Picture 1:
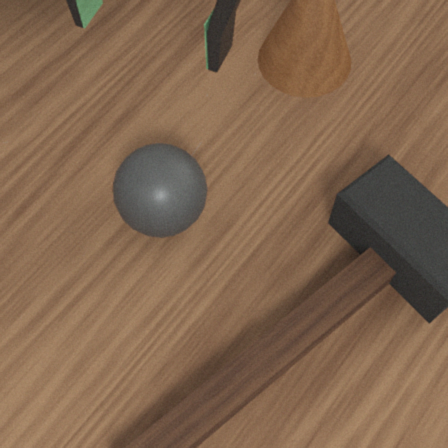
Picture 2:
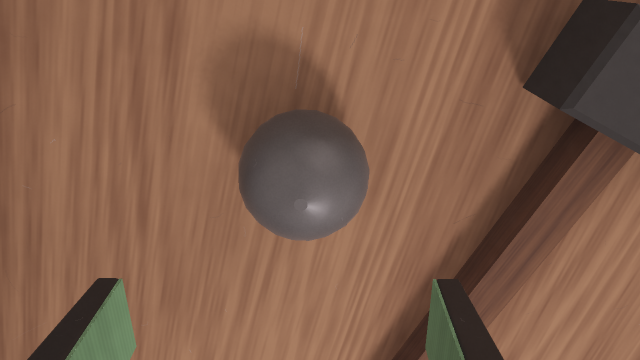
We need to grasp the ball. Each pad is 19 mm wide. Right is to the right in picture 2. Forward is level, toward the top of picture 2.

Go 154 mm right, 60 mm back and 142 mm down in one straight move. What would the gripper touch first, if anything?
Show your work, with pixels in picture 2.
Path of the gripper's tip: (278, 313) to (591, 229)
Height above the table: 150 mm to 9 mm
After 198 mm, a finger hits the mallet at (511, 248).
Answer: The mallet
